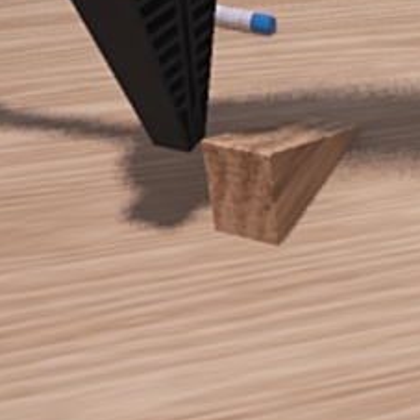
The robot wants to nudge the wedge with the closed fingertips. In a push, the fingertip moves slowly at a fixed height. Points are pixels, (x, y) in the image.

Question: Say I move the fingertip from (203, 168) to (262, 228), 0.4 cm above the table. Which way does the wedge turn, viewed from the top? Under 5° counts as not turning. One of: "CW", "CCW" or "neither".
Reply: CCW
